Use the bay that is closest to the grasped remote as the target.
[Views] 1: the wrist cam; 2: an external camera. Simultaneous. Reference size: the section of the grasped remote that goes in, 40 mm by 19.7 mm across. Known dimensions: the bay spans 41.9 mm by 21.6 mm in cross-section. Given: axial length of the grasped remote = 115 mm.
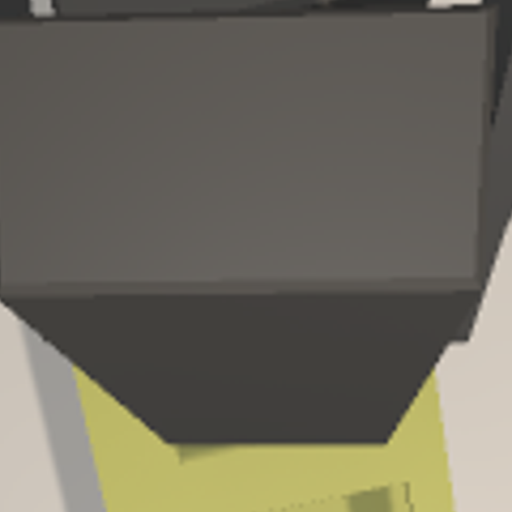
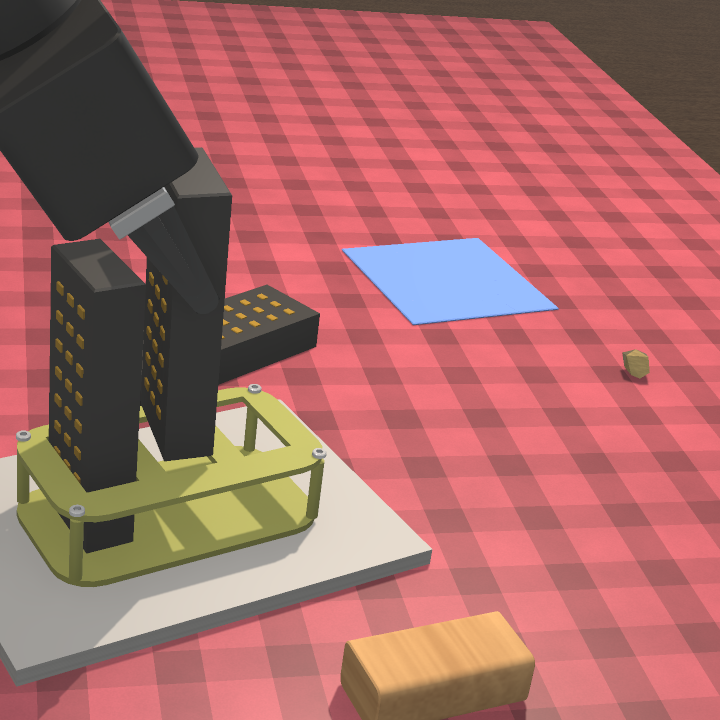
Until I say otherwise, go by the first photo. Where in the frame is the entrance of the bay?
x=277, y=379
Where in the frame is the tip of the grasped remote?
x=277, y=389
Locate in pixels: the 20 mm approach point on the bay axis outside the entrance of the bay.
x=279, y=361
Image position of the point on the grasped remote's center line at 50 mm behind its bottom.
x=267, y=330
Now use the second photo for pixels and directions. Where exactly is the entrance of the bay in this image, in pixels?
x=169, y=441
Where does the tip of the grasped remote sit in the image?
x=176, y=430
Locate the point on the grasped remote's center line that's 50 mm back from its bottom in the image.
x=182, y=324
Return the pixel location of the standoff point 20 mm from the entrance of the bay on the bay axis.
x=172, y=398
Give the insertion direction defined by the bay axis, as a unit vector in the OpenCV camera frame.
[-0.12, 0.87, 0.48]
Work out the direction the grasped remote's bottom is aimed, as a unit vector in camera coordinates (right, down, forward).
[-0.11, 0.84, 0.53]
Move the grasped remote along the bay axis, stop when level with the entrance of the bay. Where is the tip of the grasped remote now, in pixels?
x=175, y=440
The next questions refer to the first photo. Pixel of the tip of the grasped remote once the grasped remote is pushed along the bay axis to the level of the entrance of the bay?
x=277, y=392
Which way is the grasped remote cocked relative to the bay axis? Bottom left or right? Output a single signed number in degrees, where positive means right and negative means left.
+3.0
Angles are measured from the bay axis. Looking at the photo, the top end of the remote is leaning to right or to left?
left
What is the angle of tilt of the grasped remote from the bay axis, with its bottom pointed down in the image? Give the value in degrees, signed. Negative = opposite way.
+1.2
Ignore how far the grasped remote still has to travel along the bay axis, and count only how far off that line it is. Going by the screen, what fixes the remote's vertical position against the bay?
Bring it higher
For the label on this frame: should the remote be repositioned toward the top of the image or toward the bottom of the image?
Top
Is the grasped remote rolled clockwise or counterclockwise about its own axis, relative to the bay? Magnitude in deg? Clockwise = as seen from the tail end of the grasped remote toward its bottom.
Clockwise, 11.5°
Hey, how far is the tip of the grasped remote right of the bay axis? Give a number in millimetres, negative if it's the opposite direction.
+0.1
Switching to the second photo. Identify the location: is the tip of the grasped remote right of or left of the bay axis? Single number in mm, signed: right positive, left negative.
+2.2
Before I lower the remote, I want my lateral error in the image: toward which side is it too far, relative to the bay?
The right.
